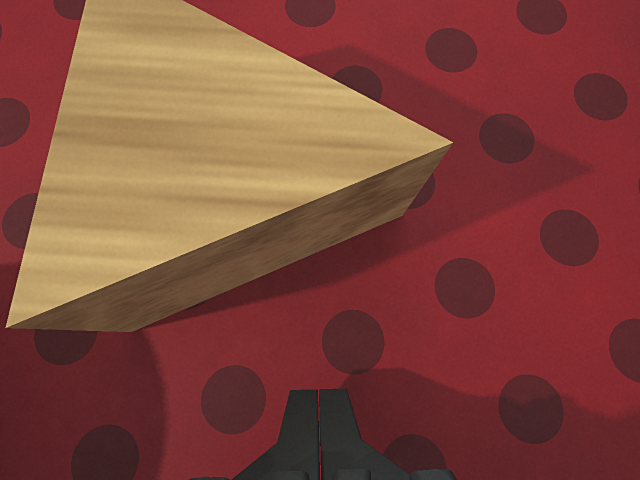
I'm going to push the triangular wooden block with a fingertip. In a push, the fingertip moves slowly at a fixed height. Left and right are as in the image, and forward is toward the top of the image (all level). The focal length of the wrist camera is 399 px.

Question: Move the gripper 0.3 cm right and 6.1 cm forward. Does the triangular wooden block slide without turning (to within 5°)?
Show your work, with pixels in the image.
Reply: The push goes from (318, 406) to (330, 165).
In the image, it goes mostly up.
The center of mass is at (217, 175). Projected to the push's height, it's at (229, 194).
The push's line passes right of the center of mass.
Pushing up, right of the center of mass, turns it counterclockwise.
Answer: No

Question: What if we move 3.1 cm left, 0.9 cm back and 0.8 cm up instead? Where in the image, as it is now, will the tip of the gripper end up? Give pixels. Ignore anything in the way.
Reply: (168, 457)

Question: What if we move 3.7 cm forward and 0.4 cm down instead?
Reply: (318, 254)
